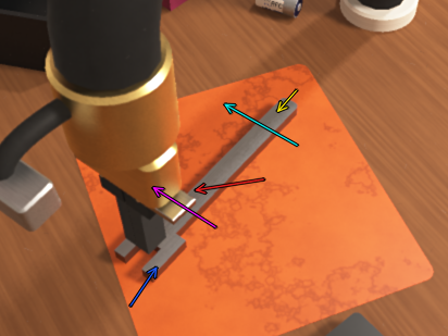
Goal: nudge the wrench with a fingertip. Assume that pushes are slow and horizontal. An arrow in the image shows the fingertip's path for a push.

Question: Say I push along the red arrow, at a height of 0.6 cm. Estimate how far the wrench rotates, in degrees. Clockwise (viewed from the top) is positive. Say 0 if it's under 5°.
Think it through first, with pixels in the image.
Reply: The push goes from (263, 179) to (196, 190).
In the image, it goes mostly left.
The center of mass is at (211, 187).
The push's line passes through the center of mass.
Pushing left, through the center of mass, slides it with almost no turn.
Answer: 0
